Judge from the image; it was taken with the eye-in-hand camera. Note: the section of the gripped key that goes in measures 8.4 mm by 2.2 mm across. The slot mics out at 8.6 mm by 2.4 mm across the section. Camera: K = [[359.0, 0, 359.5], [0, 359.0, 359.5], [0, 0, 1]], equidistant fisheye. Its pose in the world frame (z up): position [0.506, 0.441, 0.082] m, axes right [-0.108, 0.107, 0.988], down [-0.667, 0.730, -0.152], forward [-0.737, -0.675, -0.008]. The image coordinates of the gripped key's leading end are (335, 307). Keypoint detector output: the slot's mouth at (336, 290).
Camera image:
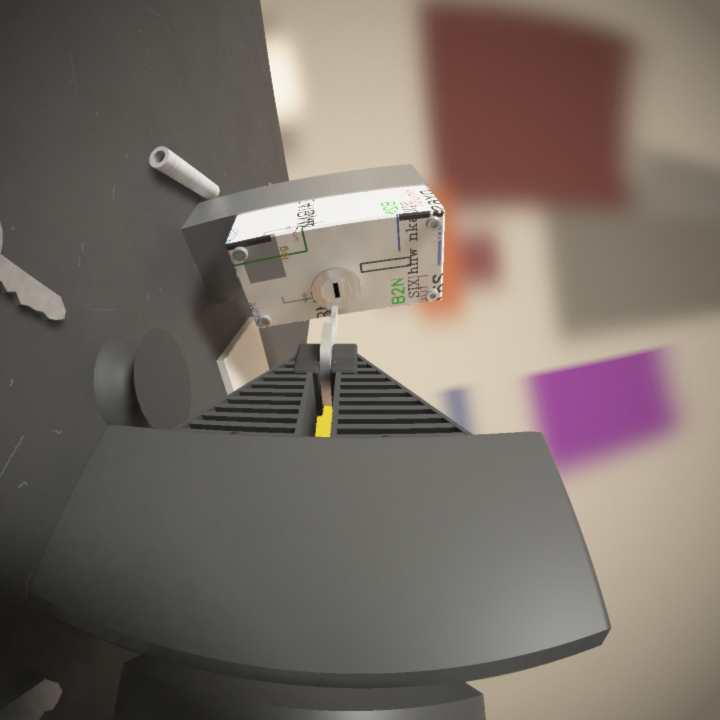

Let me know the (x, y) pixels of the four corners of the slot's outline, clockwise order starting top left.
(332, 283), (337, 282), (340, 297), (335, 298)

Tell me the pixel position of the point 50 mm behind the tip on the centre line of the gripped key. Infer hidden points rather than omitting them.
(327, 381)

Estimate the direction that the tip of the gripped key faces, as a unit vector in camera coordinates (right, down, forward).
[0.00, -0.60, 0.80]

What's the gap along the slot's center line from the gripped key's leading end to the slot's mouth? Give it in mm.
8.9 mm

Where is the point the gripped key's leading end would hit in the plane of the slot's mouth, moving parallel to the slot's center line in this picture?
(334, 295)

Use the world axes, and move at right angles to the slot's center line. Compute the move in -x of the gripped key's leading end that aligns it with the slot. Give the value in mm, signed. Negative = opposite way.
-2.9

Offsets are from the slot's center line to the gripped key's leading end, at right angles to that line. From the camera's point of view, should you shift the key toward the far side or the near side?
The near side

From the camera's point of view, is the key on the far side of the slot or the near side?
The far side

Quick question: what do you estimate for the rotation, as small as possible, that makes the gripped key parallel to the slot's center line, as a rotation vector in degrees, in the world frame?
[5, 0, 11]

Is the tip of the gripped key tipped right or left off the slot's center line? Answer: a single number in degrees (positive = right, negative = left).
6

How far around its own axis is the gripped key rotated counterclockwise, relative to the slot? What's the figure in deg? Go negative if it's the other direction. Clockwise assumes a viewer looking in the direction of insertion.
-7

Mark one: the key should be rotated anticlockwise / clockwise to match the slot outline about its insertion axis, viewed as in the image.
anticlockwise

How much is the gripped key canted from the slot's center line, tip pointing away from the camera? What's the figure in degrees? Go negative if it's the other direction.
10

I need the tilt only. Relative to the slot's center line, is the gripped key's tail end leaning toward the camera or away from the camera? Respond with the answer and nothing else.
Toward

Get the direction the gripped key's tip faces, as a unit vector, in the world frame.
[-0.19, -0.98, 0.09]

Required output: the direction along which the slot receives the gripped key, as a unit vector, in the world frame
[0.00, -1.00, 0.00]
